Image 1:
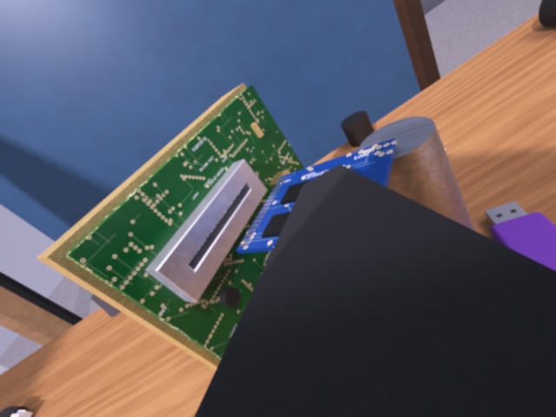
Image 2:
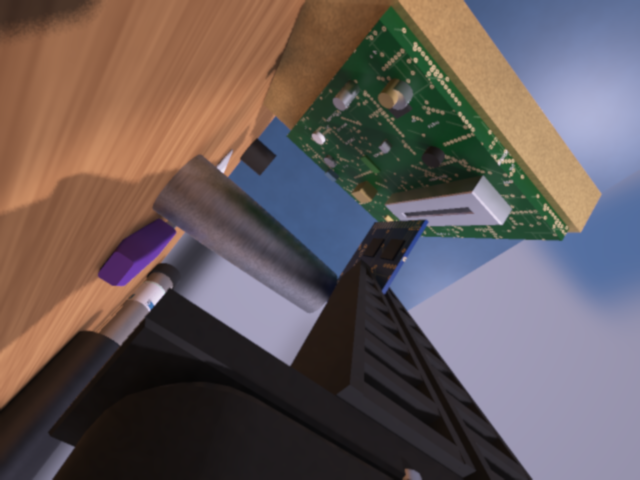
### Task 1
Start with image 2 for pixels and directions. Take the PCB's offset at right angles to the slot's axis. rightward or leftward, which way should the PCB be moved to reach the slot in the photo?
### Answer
rightward
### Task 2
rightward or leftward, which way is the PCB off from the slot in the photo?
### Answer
leftward
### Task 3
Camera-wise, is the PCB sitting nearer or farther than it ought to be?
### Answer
farther
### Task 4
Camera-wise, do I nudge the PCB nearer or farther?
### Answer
nearer
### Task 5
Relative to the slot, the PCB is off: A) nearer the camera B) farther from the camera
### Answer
B
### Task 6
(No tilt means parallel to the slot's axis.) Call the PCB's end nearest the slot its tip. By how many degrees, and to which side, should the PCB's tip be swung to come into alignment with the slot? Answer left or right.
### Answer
2 degrees, right
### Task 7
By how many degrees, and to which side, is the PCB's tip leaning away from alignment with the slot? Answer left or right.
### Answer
2 degrees, left
